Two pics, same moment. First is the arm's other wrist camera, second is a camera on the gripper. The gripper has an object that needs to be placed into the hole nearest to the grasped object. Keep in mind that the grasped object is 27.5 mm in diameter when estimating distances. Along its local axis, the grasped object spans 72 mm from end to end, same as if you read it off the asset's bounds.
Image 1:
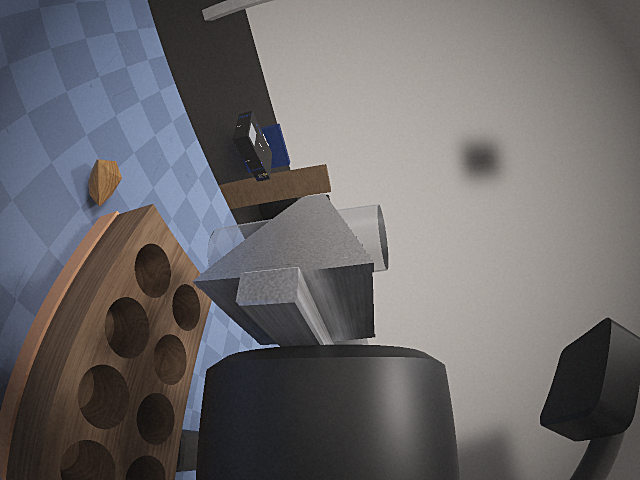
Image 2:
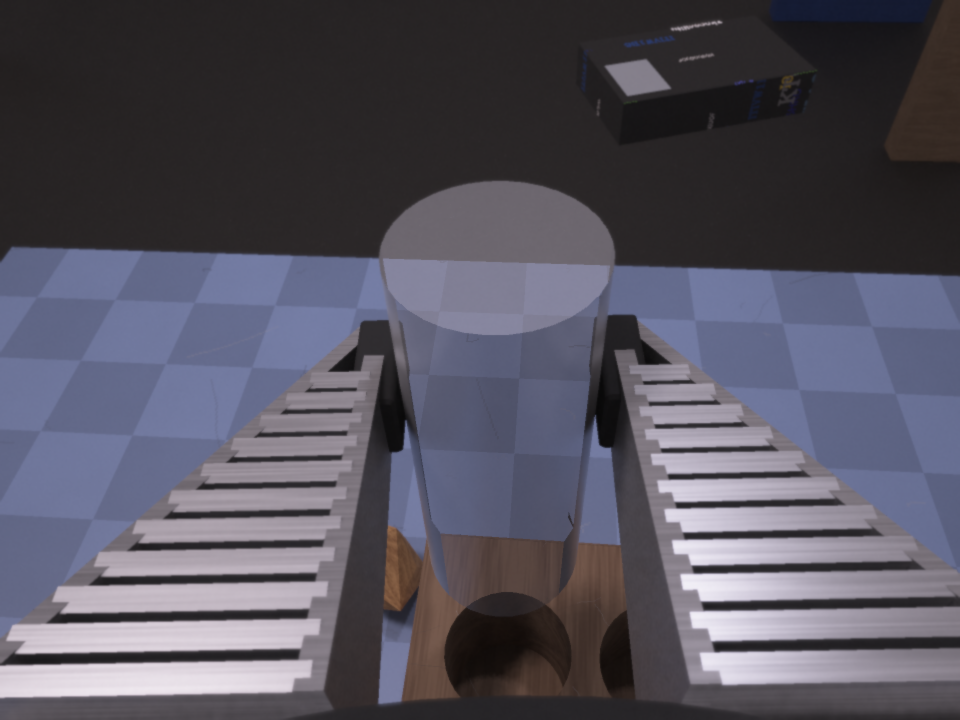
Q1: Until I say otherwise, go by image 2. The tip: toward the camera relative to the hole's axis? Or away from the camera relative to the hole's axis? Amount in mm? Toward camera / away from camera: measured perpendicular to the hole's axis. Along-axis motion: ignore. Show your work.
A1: Image 2: tip at [503, 548], hole at [507, 651]
Image 1: tip at [221, 257], hole at [154, 270]
Let g be the gap along the axis, d the offset away from image 2's camera, and s the offset to the right in image 2
s ≈ -0.5 mm
In image 2 it looks 18.2 mm out along the axis: 0.36 g + 0.93 d = 18.2
In image 1 it looks 32.0 mm out along the axis: 0.71 g + 0.44 d + 0.54 s = 32.0
Solving: g = 43.8 mm, d = 2.6 mm
Answer: Away, 2.6 mm

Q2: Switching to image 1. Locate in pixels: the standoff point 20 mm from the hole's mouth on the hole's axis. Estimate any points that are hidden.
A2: [181, 267]

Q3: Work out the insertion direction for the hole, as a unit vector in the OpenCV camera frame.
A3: [-0.98, 0.13, 0.13]

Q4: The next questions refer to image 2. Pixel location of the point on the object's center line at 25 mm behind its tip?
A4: [501, 474]

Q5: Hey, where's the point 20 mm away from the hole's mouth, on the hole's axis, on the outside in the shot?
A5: [507, 615]

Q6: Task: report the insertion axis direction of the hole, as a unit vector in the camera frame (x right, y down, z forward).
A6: [0.02, 0.66, 0.75]

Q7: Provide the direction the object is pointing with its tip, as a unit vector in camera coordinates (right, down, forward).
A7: [0.02, 0.66, 0.75]

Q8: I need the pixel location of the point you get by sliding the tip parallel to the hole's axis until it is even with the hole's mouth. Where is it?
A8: [505, 640]

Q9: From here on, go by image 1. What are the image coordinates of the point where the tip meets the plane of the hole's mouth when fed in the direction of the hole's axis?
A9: [155, 265]
